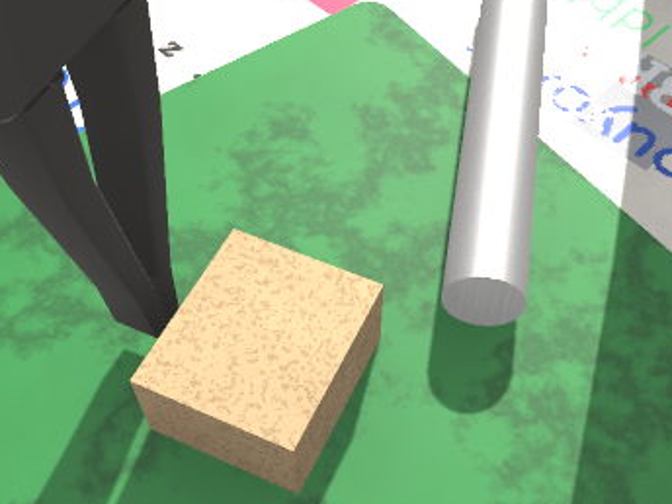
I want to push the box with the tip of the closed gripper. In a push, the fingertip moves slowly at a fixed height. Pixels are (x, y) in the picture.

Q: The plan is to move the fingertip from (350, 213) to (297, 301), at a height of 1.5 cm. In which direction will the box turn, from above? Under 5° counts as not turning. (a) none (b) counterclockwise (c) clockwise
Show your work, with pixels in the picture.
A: In the picture, it goes mostly down.
The center of mass is at (265, 357).
The push's line passes through the center of mass.
Pushing down, through the center of mass, slides it with almost no turn.
Answer: a
